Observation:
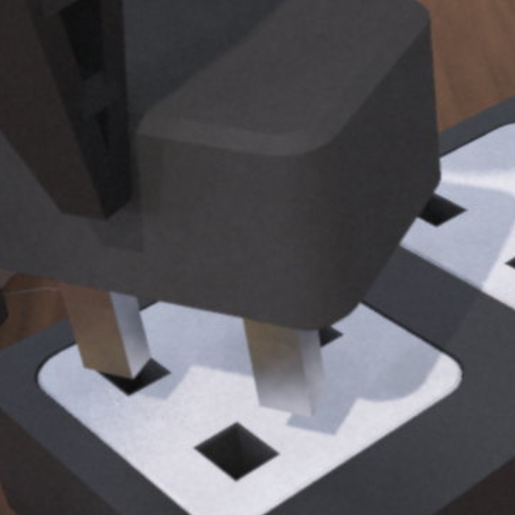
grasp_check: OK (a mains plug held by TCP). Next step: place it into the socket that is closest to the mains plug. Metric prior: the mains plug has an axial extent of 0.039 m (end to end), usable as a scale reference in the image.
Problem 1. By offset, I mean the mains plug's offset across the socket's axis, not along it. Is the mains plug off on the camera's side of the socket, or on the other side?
the camera's side

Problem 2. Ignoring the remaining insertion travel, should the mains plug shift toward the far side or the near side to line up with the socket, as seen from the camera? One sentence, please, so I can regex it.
It should shift toward the far side.

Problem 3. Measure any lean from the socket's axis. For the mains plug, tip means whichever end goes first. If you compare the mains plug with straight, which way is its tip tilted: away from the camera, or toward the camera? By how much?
Away from the camera, 3 degrees

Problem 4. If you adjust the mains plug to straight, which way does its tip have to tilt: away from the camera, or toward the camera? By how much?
Toward the camera, 3 degrees

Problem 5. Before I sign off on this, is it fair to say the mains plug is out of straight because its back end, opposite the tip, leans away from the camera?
No

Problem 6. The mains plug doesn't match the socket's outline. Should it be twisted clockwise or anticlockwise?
clockwise

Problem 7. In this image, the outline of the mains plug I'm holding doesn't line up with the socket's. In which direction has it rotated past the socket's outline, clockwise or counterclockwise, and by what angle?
Counterclockwise, 27°.

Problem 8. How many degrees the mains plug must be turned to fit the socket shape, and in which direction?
27° clockwise
